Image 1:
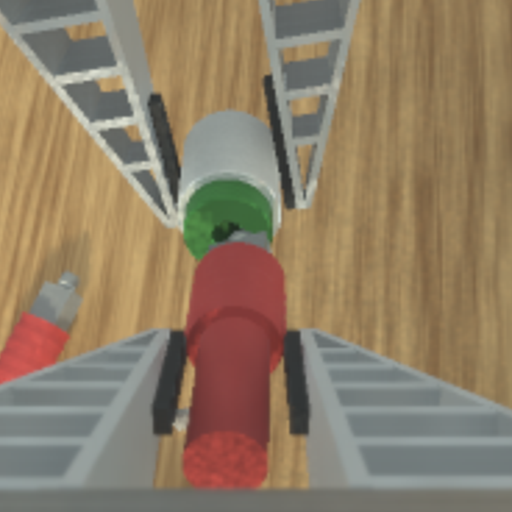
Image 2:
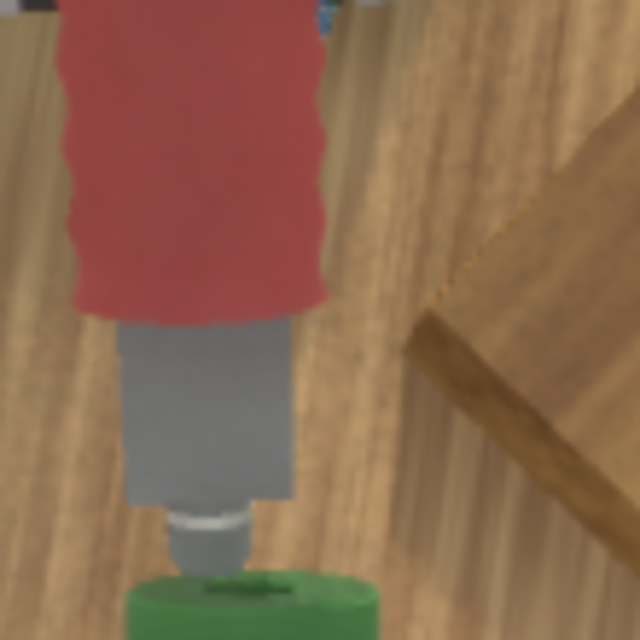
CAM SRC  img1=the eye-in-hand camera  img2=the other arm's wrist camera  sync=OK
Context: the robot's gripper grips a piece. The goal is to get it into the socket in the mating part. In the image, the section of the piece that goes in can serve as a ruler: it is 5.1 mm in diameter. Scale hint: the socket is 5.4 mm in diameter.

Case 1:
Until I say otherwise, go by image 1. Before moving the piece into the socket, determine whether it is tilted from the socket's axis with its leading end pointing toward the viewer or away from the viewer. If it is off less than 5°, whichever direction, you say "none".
away

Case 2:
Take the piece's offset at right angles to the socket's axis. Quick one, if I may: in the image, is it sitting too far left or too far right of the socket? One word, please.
right

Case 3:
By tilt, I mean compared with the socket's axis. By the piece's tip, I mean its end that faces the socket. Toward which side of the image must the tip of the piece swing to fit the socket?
Left

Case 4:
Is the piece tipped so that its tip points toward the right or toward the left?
Its tip points toward the right.
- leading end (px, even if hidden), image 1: (243, 241)
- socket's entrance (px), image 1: (228, 236)
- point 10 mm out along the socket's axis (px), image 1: (226, 272)
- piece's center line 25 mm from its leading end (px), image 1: (237, 315)
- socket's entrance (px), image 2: (252, 587)
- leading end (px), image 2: (211, 566)
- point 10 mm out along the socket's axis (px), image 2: (250, 415)
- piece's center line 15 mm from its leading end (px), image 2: (201, 309)
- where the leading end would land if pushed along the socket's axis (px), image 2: (211, 586)
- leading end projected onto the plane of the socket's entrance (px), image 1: (243, 237)
